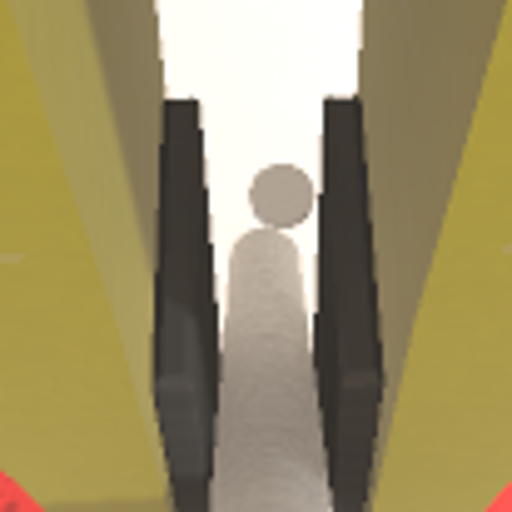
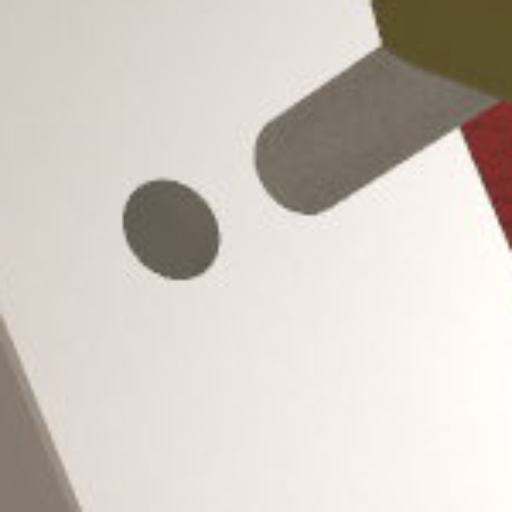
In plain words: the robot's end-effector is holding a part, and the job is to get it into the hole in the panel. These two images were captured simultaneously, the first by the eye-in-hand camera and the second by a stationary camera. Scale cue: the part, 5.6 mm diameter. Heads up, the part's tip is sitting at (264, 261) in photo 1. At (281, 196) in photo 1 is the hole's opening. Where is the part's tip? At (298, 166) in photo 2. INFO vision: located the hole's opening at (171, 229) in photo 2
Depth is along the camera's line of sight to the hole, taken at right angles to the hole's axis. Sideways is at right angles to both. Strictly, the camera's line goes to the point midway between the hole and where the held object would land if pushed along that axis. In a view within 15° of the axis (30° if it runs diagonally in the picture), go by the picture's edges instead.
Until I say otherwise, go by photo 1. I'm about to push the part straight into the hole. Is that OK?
No. Tilt the part's back end 3 deg up in the image, pivoting on its leading end. Shift the part 1.7 mm right and 2.0 mm up in the image. Then push it straight in.
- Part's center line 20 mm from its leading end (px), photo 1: (267, 352)
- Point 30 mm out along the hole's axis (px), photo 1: (290, 280)
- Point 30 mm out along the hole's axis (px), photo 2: (430, 22)
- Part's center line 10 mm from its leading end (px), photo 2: (393, 103)
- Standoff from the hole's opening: 16.2 mm
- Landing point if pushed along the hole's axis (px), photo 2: (164, 270)
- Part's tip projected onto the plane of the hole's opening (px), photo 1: (263, 218)
